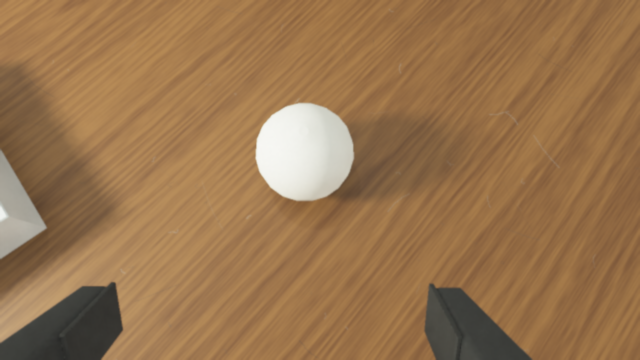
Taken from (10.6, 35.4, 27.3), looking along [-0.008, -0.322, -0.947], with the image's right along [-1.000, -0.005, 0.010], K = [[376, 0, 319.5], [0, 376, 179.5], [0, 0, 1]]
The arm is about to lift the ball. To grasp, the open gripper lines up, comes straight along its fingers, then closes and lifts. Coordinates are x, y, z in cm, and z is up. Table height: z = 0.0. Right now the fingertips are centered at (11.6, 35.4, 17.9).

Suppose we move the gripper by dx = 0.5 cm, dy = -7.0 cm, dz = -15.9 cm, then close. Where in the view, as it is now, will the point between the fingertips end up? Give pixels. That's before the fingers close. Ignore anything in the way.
(295, 200)

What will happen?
A finger catches its edge, and pushes it aside.

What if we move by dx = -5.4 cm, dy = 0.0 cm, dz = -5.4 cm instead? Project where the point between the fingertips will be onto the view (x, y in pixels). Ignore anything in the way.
(433, 308)

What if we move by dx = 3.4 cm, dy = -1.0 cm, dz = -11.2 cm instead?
(232, 286)

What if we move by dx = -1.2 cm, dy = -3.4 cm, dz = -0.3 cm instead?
(323, 175)

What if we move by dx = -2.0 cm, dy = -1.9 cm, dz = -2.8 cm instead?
(347, 245)

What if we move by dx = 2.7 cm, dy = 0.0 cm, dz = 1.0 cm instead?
(140, 306)

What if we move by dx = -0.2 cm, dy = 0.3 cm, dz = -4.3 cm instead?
(291, 315)

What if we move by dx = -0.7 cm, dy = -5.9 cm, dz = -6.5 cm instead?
(309, 168)

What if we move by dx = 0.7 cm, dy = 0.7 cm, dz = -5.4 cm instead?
(270, 328)
